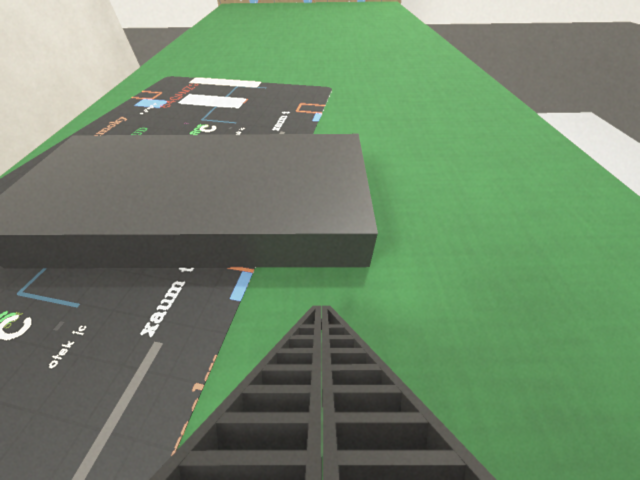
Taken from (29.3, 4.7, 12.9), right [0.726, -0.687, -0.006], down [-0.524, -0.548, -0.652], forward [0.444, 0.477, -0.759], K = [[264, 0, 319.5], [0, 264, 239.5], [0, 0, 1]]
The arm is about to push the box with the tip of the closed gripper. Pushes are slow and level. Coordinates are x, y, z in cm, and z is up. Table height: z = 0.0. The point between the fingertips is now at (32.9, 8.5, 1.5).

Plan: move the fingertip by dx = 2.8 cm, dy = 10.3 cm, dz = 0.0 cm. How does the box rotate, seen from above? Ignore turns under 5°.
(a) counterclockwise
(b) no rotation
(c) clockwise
a

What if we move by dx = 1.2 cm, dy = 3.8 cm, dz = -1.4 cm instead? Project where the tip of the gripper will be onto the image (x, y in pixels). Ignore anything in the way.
(290, 267)
